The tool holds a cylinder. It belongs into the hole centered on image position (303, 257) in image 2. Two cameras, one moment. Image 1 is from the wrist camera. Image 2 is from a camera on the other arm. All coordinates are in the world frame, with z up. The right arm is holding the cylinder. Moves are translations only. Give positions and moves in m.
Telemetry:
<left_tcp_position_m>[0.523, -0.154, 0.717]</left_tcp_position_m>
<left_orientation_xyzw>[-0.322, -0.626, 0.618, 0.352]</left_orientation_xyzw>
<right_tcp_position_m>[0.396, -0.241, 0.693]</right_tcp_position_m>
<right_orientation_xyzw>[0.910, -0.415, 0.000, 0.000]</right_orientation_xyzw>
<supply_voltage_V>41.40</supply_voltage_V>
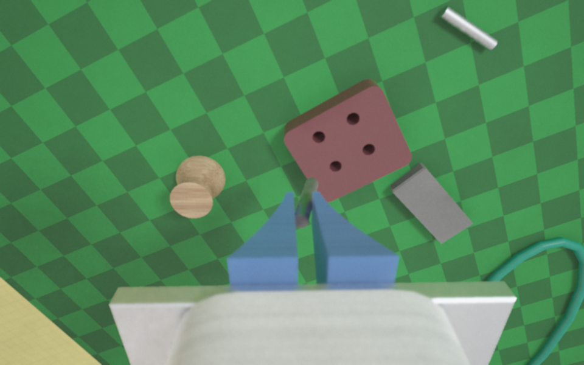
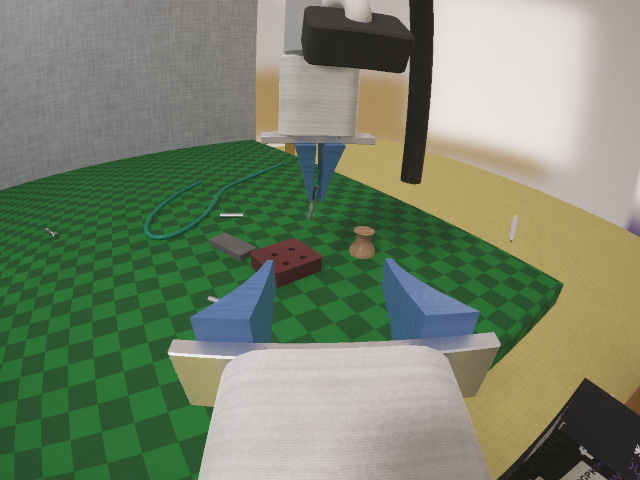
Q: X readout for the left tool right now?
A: 0.523 m
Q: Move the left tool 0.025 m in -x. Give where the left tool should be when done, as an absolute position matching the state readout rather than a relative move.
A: [0.498, -0.154, 0.717]
